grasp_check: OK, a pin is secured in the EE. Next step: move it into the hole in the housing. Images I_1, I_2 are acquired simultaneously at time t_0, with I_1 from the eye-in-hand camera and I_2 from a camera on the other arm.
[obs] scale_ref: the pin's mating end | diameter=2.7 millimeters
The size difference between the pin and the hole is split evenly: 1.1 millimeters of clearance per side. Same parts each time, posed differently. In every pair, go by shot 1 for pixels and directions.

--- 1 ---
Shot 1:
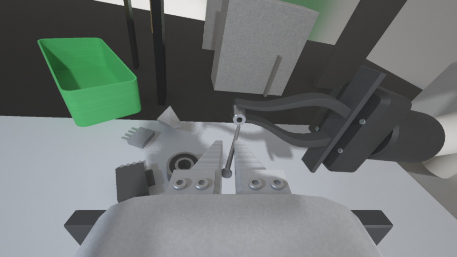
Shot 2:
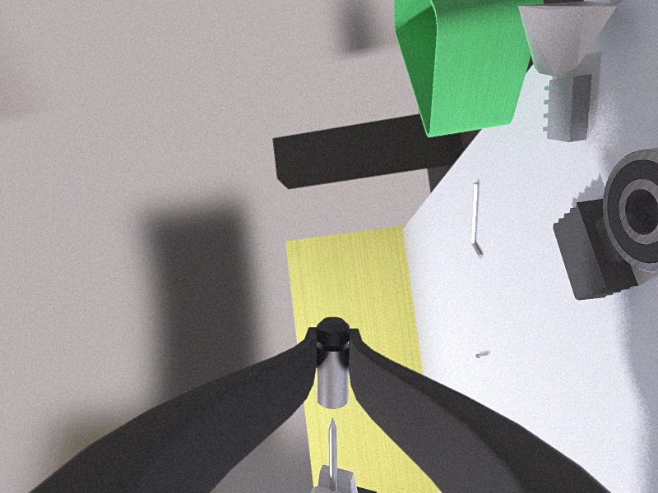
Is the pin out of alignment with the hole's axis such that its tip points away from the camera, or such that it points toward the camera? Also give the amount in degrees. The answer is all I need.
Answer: Away, 3 degrees
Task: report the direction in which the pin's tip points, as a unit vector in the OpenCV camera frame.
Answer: [0.18, -0.50, 0.85]
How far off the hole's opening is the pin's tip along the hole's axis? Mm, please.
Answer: 6.3 mm

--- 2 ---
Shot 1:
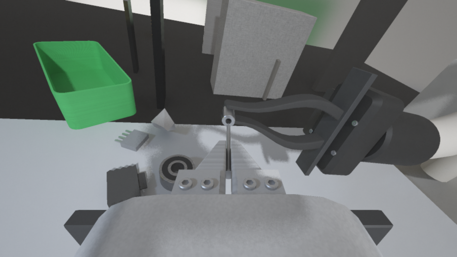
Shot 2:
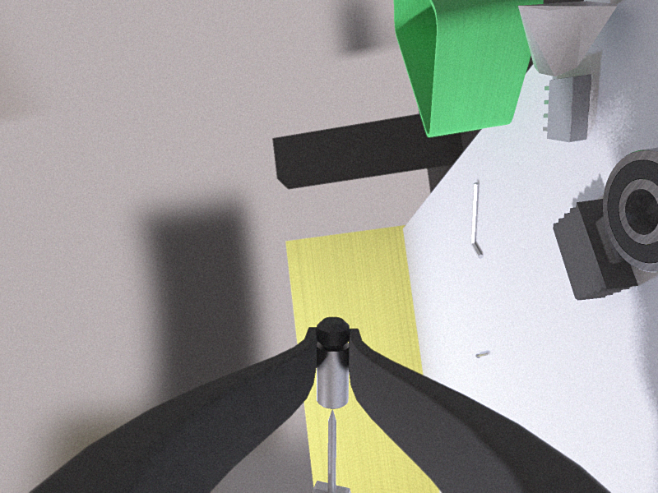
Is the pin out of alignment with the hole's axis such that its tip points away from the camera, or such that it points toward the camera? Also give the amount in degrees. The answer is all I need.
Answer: 0 degrees
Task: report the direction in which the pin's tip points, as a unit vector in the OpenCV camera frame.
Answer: [0.00, -0.52, 0.85]
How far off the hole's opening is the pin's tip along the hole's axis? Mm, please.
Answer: 3.2 mm
